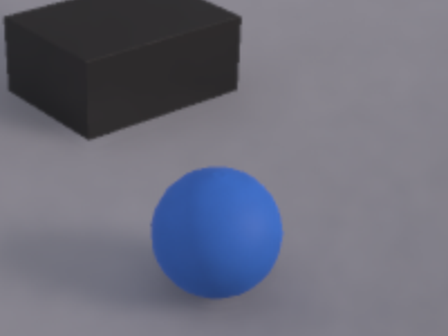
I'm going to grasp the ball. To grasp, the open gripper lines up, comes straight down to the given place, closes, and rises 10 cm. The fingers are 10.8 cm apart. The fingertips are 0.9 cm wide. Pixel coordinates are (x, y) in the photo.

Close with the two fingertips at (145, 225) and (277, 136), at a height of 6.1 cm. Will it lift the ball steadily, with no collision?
No
